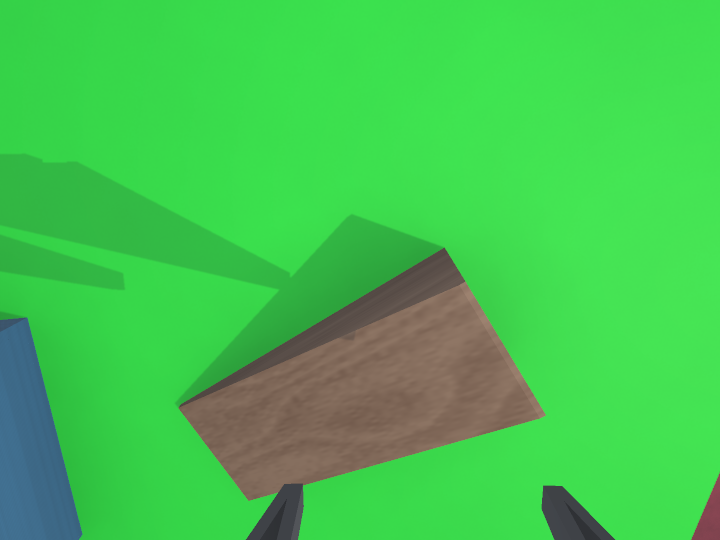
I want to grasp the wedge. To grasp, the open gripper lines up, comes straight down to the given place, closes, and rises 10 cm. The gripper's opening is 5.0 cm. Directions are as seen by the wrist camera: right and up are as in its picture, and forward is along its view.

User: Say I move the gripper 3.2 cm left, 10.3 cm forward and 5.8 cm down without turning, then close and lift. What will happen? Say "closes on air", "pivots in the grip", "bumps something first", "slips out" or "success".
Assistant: closes on air
